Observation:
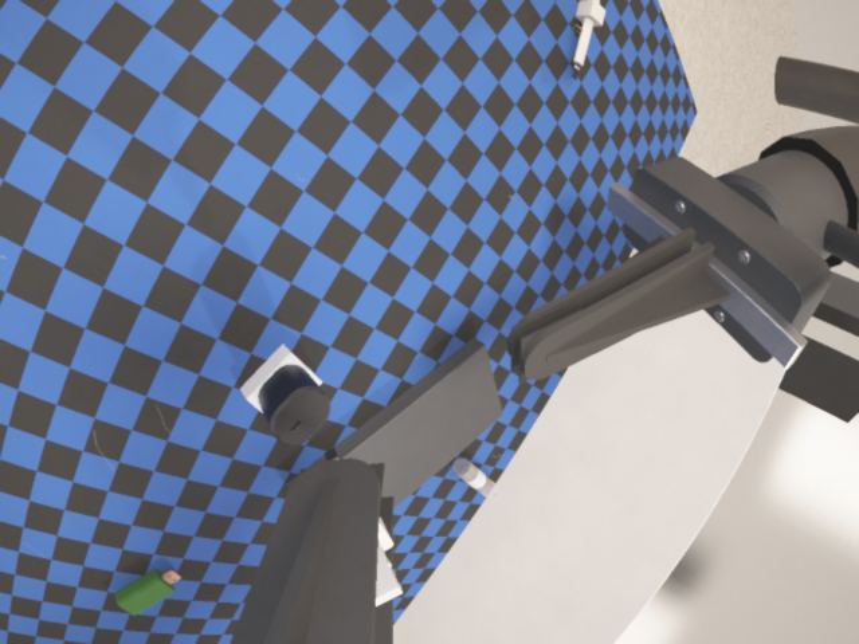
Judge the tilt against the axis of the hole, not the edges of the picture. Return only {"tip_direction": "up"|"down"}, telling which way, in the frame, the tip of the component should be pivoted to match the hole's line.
{"tip_direction": "down"}
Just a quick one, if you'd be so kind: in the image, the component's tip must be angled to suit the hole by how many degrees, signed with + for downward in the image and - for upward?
+3.0°
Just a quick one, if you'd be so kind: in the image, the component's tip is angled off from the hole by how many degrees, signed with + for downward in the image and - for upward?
-3.0°
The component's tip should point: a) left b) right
a
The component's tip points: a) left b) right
b
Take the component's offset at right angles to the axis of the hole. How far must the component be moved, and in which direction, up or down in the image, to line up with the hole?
6 mm up
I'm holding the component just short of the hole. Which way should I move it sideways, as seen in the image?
Left.
